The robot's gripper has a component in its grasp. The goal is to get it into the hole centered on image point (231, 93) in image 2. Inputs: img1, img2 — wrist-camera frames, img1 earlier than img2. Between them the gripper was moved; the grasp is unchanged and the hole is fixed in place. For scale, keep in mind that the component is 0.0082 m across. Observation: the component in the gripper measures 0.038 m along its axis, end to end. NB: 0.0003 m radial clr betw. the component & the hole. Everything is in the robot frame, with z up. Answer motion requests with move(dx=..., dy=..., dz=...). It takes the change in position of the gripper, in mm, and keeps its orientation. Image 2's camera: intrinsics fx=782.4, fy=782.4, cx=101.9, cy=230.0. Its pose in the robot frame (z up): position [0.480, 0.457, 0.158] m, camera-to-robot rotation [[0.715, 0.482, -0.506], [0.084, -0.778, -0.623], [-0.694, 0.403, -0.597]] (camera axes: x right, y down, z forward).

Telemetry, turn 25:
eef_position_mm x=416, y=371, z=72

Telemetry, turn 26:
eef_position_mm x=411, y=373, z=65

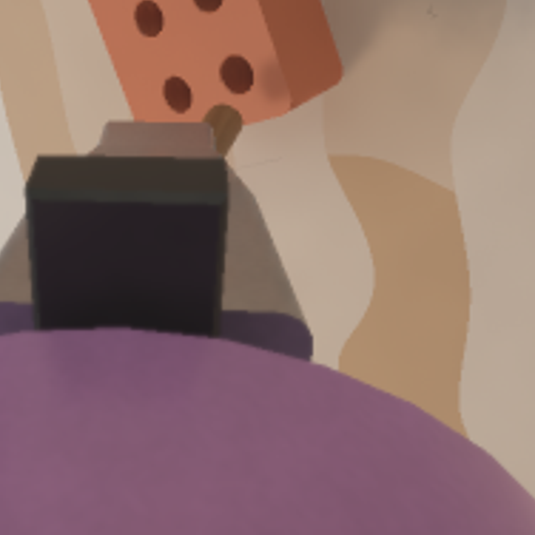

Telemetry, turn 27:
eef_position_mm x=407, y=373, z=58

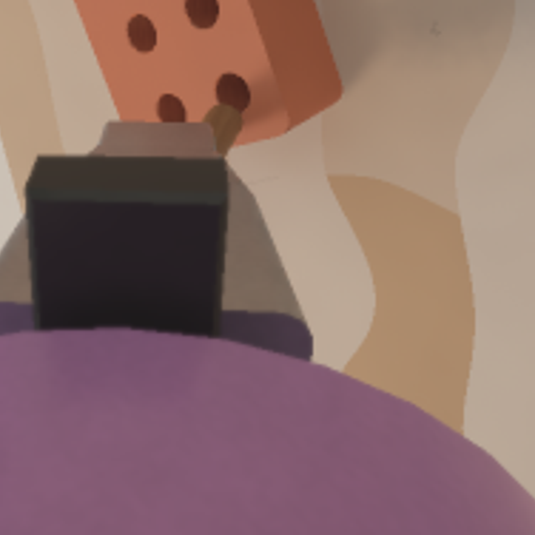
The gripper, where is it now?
x=407, y=373, z=58
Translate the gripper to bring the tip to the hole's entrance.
move(dx=-1, dy=5, dz=-3)
